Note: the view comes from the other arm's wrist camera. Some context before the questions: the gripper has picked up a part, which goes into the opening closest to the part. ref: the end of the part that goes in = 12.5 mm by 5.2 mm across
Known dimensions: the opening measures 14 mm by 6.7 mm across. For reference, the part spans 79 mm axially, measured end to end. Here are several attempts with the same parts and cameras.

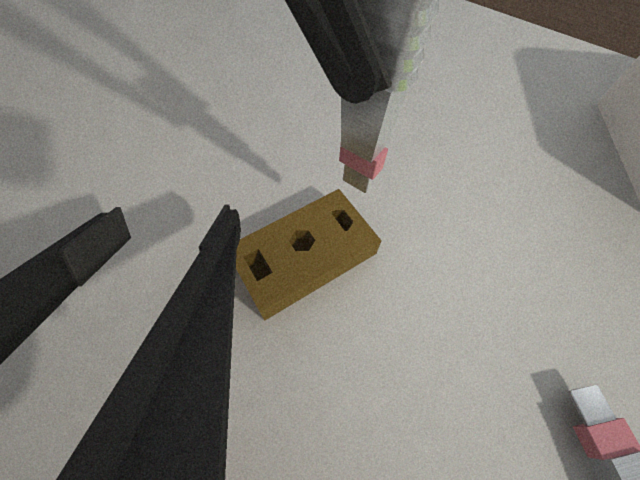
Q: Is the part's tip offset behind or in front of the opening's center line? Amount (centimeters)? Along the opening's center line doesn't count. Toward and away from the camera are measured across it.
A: behind, 0.2 cm
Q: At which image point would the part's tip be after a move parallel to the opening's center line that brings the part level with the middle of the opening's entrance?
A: (350,216)
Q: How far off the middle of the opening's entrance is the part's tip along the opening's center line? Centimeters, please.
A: 2.7 cm

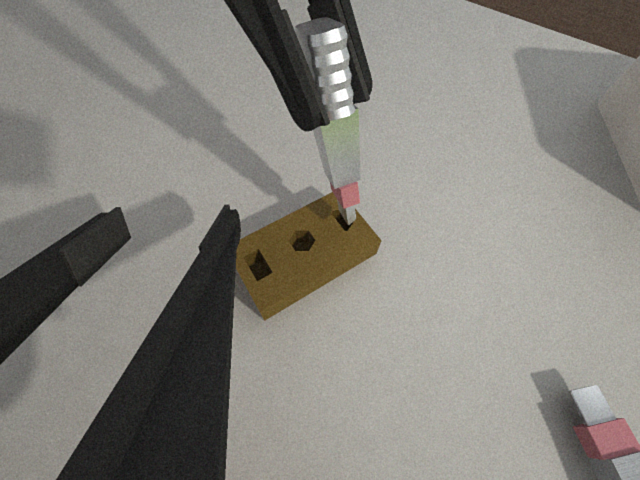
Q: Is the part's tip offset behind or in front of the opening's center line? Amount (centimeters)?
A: in front, 0.4 cm
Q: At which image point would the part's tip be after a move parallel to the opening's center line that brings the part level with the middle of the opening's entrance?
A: (346,226)
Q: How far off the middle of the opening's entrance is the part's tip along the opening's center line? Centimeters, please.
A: 0.9 cm

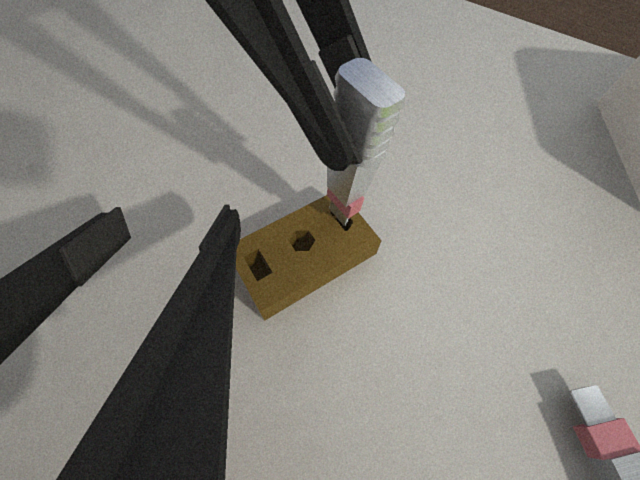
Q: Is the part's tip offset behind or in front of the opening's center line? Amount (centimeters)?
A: behind, 0.1 cm
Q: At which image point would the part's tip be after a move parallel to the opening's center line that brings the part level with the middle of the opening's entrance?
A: (340,215)
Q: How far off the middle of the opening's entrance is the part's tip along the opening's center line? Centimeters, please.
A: 0.1 cm

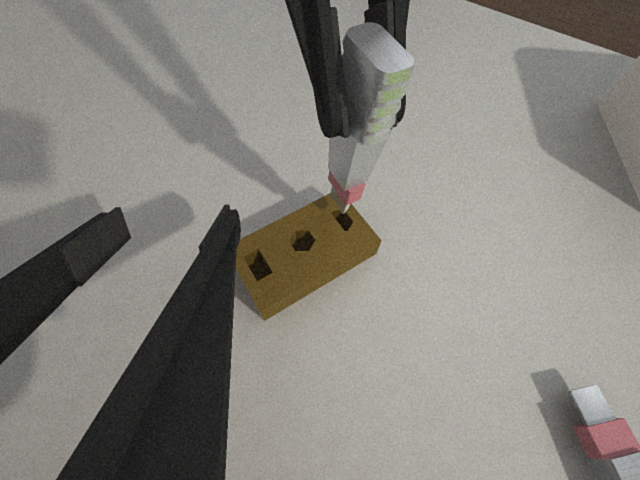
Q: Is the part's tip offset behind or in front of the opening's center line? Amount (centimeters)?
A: behind, 0.3 cm
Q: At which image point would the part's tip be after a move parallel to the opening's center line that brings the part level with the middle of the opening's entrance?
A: (339,213)
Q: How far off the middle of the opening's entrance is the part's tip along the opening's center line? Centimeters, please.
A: 0.9 cm

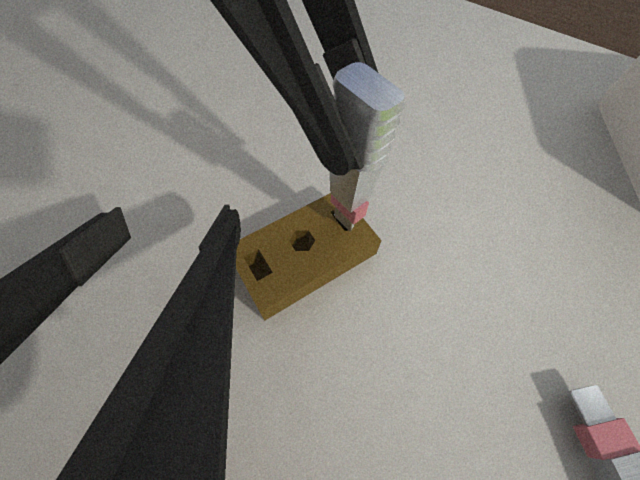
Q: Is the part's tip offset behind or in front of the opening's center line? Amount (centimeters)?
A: in front, 0.2 cm
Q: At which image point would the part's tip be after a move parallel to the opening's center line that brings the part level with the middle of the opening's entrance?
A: (345,221)
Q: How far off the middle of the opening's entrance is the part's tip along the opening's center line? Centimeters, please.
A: 0.1 cm

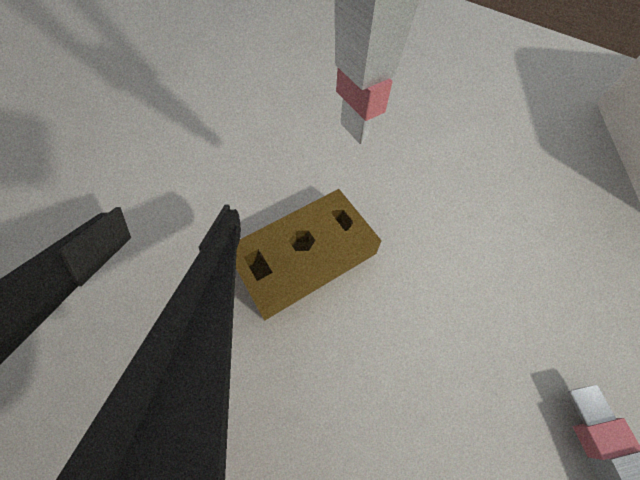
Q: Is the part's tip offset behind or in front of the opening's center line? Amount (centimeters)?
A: 0.0 cm
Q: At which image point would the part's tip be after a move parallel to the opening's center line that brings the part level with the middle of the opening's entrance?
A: (342,218)
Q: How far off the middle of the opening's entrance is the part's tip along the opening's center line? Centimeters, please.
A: 5.8 cm

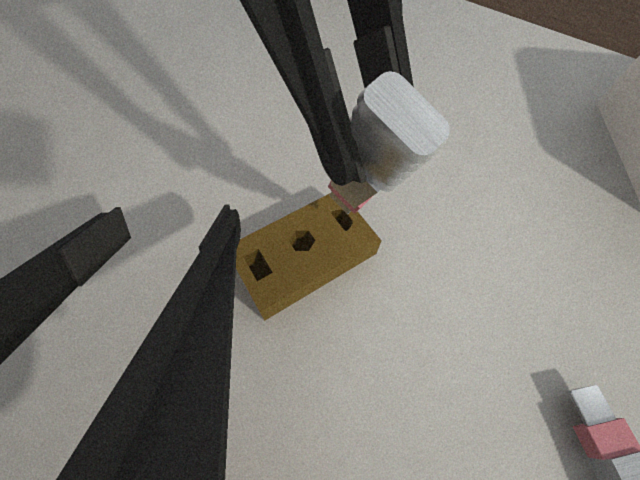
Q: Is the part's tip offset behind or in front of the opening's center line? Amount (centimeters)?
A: in front, 0.1 cm
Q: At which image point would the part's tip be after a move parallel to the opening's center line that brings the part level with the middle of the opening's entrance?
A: (339,219)
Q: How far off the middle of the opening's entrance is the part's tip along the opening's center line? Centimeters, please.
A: 1.6 cm

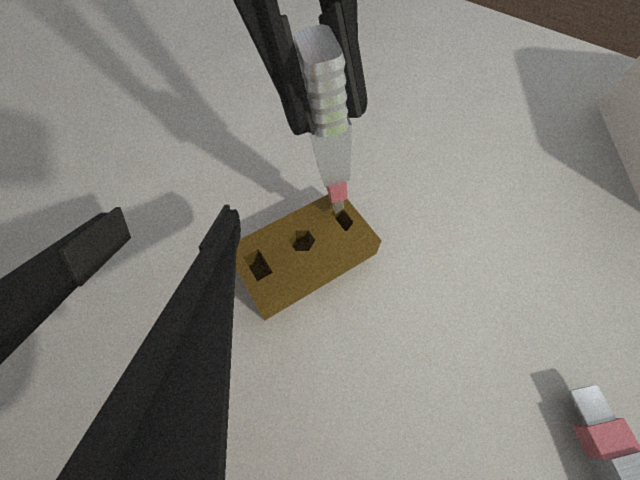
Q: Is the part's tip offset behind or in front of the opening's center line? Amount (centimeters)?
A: behind, 0.5 cm
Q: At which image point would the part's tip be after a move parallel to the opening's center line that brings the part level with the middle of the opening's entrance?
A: (336,209)
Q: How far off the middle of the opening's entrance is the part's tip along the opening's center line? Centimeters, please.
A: 0.5 cm
